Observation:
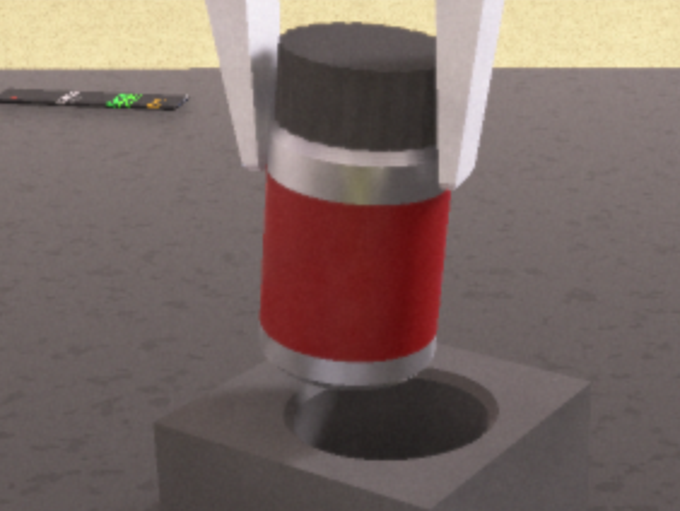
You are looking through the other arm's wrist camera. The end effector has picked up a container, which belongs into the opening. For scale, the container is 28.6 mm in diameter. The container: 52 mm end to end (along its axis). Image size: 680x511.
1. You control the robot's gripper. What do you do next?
Tilt the container's rear end 5 degrees left and 3 degrees farther from the camera, pivoting on its bottom. Shift the container 7.1 mm right and 4.6 mm closer to the camera. Then slide it straight in.
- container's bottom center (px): (346, 354)
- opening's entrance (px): (391, 409)
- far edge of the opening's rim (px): (389, 369)
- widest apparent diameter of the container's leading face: 151 px
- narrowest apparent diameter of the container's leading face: 68 px
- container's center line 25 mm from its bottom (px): (357, 212)
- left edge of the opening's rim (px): (293, 412)
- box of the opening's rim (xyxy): [293, 369, 488, 455]
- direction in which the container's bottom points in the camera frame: [-0.10, 0.91, 0.40]

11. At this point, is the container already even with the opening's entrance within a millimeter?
no
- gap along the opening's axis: 8.0 mm
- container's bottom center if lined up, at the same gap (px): (390, 365)
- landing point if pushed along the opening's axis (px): (347, 398)
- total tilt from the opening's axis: 6 degrees
